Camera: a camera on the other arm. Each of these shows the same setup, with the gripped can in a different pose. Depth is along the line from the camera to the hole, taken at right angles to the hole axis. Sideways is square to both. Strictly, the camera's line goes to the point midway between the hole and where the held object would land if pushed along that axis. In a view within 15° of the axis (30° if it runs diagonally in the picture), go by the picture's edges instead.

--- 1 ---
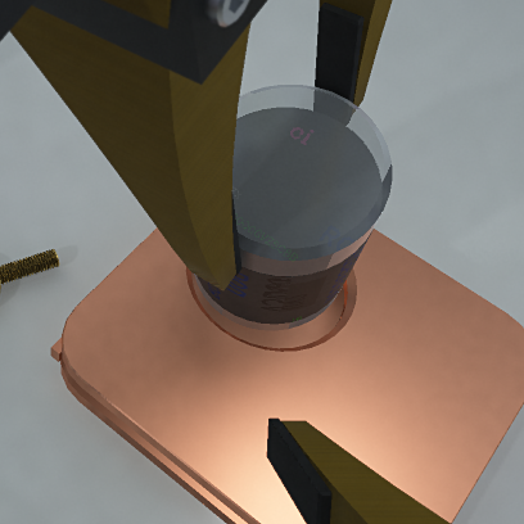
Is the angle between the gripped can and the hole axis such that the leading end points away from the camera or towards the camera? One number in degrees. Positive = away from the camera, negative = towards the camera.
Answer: +16
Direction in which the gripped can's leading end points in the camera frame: [0.14, 0.32, 0.94]

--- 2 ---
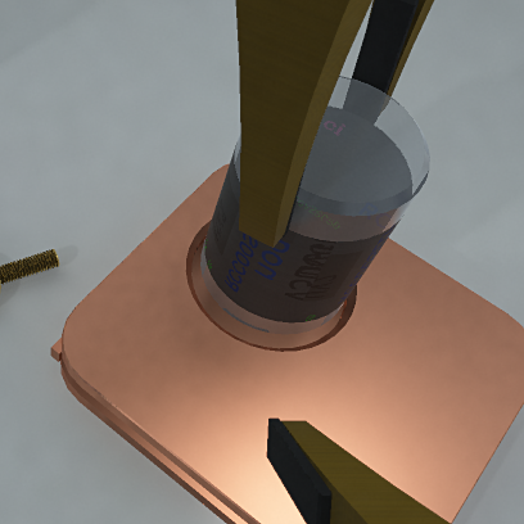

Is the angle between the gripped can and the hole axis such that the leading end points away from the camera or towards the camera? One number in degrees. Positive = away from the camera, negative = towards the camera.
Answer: 0

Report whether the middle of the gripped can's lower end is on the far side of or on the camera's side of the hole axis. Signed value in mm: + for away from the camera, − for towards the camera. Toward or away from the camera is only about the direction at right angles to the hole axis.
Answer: 0.0
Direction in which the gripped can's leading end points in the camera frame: [-0.05, 0.52, 0.85]

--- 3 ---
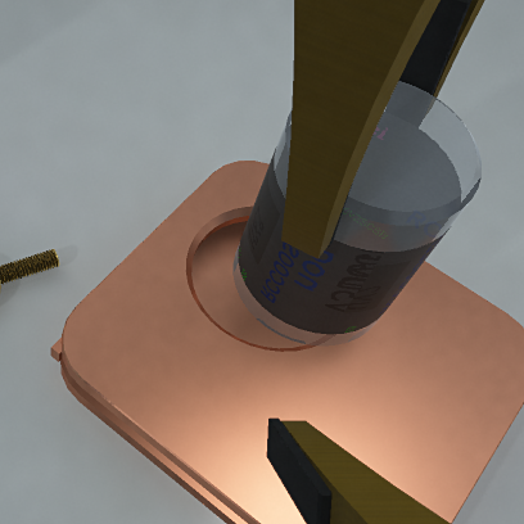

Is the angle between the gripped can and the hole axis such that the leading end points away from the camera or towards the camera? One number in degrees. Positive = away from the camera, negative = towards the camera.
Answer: 0

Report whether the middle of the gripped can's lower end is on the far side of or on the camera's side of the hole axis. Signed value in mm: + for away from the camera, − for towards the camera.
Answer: -1.7
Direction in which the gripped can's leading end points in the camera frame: [-0.04, 0.52, 0.86]
